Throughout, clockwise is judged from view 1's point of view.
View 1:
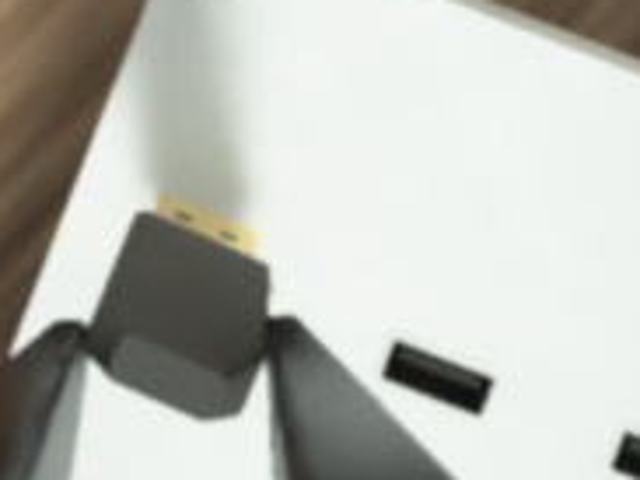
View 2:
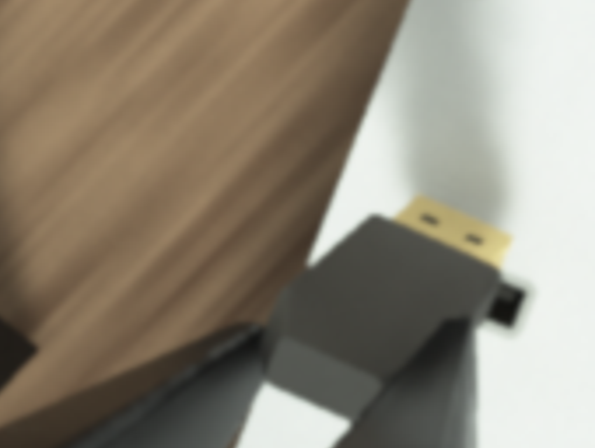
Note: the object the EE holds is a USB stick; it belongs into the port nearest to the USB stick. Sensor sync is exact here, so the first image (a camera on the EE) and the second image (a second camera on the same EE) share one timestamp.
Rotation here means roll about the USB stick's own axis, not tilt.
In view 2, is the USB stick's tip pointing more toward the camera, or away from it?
away
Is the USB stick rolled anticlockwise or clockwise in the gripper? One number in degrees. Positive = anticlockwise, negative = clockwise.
-24
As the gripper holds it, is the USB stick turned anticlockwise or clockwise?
clockwise
